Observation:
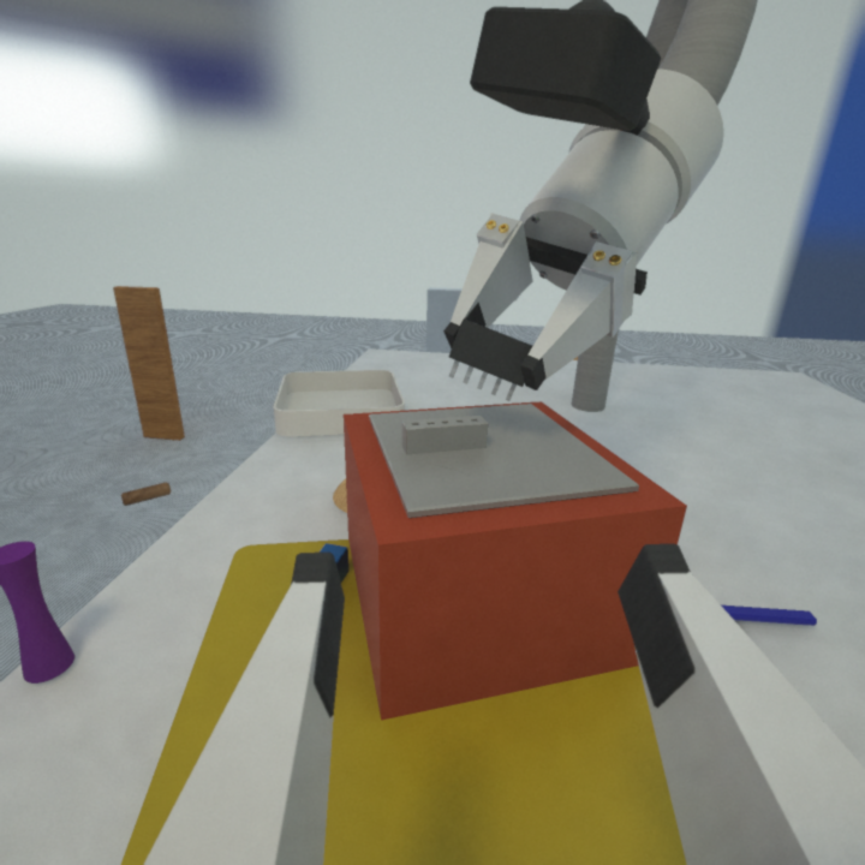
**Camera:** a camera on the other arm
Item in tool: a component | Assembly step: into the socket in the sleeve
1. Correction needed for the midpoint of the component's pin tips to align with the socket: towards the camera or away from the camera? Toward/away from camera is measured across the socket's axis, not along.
Towards

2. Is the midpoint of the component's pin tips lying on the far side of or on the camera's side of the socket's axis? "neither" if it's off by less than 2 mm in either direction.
Far side

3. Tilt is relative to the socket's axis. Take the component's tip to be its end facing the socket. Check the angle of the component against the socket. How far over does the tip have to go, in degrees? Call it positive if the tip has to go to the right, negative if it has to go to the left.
+18°

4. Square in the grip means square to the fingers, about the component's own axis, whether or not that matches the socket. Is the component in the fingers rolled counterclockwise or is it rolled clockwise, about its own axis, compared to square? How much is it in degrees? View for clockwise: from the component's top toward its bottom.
Counterclockwise, 23 degrees

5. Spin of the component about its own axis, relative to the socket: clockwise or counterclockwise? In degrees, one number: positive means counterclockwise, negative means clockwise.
-29

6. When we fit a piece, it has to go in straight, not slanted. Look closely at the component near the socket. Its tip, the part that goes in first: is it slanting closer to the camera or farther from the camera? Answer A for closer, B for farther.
A

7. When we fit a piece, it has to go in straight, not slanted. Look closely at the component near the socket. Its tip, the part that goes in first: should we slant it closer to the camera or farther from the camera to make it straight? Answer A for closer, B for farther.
B

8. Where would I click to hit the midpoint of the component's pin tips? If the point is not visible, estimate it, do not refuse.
[479, 388]

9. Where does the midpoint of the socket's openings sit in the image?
[445, 421]

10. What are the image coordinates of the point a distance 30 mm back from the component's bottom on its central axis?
[501, 334]

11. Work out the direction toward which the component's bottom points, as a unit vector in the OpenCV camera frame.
[-0.35, 0.90, 0.26]

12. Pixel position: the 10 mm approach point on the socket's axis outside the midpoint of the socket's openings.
[446, 403]

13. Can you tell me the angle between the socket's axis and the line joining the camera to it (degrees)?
69 degrees

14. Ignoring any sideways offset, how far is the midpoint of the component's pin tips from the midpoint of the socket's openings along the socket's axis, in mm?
16.6 mm

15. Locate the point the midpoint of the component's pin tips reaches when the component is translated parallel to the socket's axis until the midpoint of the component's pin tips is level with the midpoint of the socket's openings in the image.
[477, 418]

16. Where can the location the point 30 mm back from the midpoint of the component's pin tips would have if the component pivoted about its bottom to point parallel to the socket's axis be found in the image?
[482, 331]
